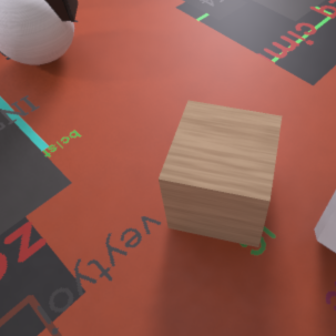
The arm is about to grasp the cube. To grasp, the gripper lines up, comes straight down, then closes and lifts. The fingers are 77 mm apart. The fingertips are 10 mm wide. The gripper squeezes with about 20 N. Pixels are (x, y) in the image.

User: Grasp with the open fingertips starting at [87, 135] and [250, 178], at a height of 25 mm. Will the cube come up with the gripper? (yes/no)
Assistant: no
